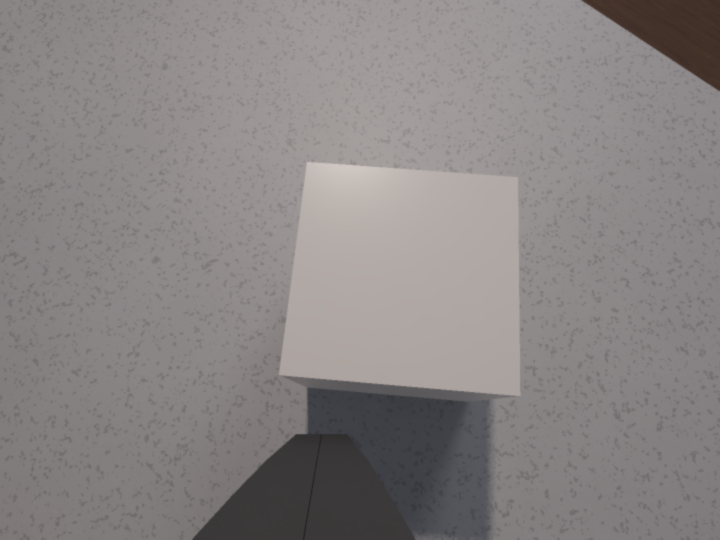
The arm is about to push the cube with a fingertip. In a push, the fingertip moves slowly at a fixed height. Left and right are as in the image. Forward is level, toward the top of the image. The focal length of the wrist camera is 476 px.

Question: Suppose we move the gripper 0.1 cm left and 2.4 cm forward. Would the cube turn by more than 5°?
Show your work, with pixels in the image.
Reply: The push goes from (322, 445) to (322, 343).
In the image, it goes mostly up.
The center of mass is at (398, 296). Projected to the push's height, it's at (401, 285).
The push's line passes left of the center of mass.
Pushing up, left of the center of mass, turns it clockwise.
Answer: Yes.
